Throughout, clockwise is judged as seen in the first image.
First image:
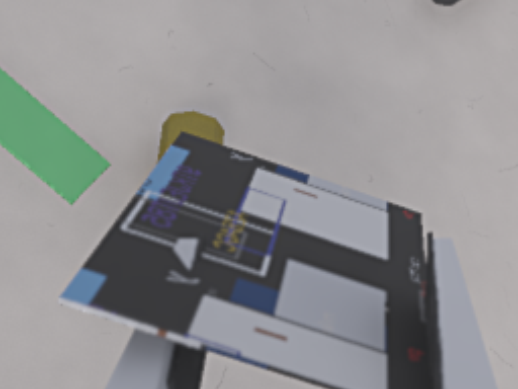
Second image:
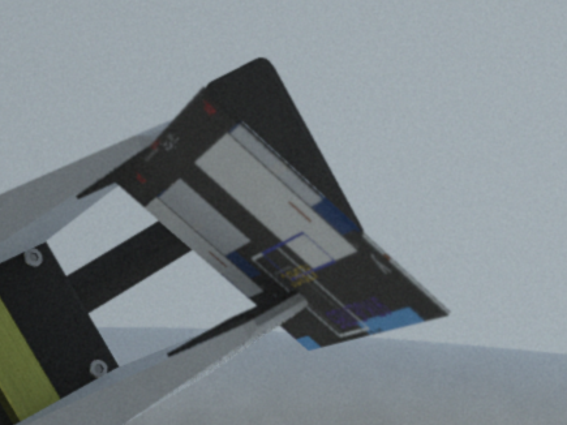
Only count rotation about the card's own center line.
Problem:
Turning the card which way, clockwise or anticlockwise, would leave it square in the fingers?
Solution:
Anticlockwise
